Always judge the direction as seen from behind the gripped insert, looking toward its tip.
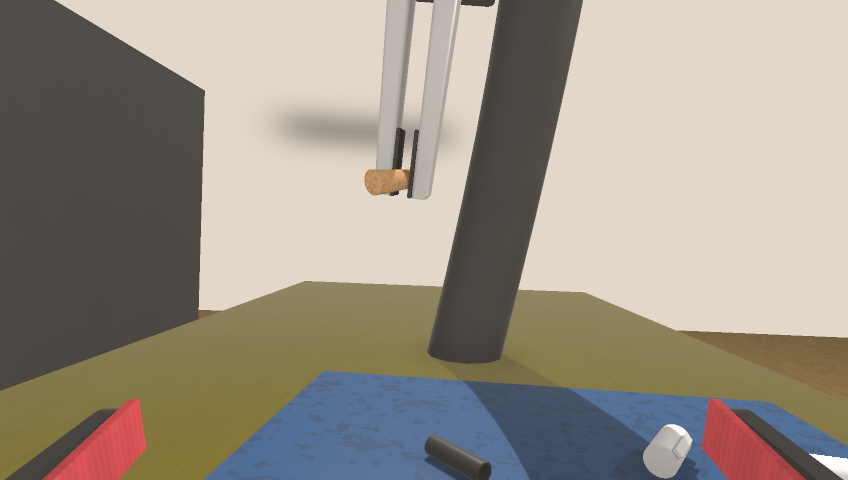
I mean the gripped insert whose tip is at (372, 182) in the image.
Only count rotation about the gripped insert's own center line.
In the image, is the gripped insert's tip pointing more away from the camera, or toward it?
Toward
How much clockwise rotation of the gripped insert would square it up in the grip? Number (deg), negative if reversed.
-20.0
